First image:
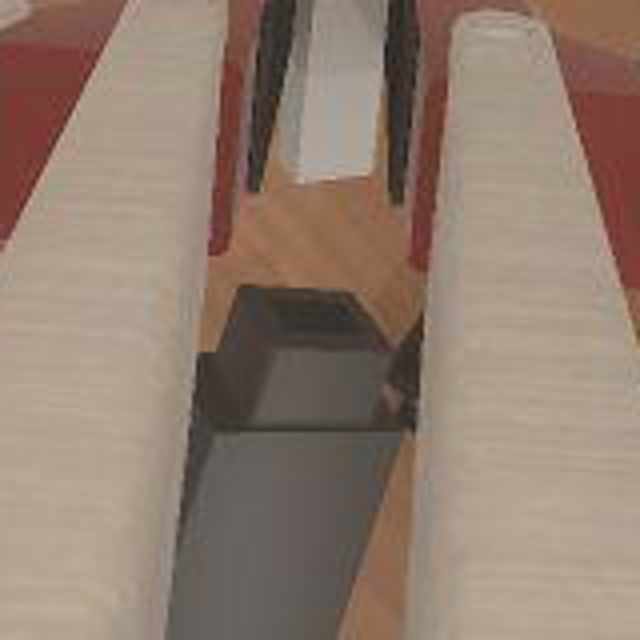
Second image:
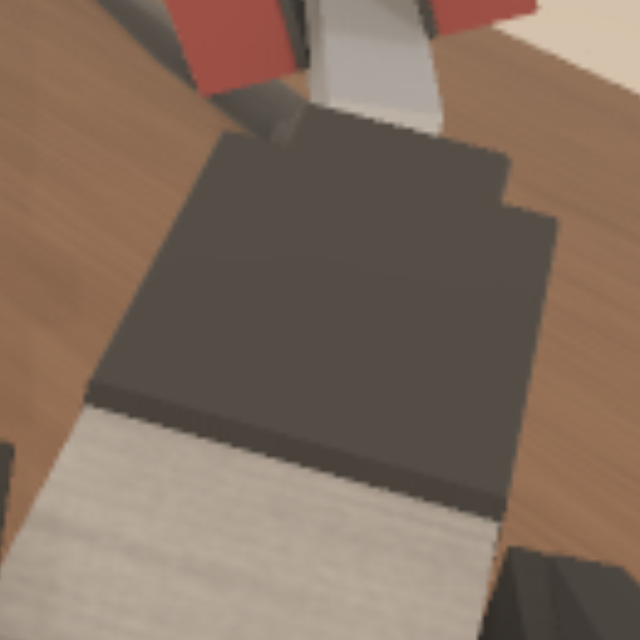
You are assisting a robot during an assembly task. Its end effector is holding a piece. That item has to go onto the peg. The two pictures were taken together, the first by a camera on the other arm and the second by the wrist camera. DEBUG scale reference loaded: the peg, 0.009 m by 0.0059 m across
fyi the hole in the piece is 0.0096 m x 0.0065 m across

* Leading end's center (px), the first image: x=315, y=316
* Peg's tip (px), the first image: x=324, y=166
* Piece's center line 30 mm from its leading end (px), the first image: x=233, y=568
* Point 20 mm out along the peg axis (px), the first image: x=308, y=331
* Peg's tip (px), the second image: x=379, y=141
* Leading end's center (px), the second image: x=390, y=202
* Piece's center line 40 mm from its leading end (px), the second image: x=272, y=543
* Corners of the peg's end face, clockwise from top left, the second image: x=329, y=99, x=443, y=116, x=427, y=183, x=315, y=165
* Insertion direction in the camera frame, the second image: [-0.03, -0.32, 0.95]
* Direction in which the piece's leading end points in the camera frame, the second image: [0.20, -0.27, 0.94]
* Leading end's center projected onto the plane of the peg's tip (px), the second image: x=376, y=98
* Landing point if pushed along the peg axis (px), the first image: x=329, y=182
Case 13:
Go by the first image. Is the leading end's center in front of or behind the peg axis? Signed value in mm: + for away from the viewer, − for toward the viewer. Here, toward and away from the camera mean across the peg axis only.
-3.7
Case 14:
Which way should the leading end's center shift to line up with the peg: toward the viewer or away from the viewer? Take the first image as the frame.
Away
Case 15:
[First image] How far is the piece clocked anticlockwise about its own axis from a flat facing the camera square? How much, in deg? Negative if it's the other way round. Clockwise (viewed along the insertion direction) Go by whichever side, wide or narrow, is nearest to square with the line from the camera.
-32
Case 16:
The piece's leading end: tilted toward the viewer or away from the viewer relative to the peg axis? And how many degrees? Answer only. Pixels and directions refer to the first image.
Away, 6°
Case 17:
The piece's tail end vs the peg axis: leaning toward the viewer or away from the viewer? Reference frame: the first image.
Toward
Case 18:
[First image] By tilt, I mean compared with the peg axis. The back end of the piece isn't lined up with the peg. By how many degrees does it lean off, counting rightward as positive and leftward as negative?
-12°
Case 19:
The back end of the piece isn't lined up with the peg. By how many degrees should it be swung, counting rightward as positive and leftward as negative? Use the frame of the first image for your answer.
+12°
